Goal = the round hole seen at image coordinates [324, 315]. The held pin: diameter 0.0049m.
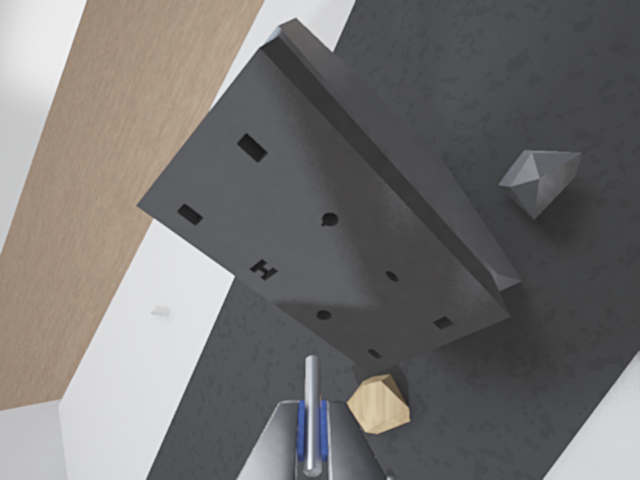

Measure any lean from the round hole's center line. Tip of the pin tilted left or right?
Left
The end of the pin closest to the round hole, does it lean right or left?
It leans left.
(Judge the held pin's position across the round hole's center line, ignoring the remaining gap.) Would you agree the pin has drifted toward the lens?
No
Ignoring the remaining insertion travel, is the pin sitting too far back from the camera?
Yes.
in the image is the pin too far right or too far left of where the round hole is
too far left
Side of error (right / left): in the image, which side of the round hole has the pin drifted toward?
Left
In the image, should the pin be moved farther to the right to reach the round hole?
Yes
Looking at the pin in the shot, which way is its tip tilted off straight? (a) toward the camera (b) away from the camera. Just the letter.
a
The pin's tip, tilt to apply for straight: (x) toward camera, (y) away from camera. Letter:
y
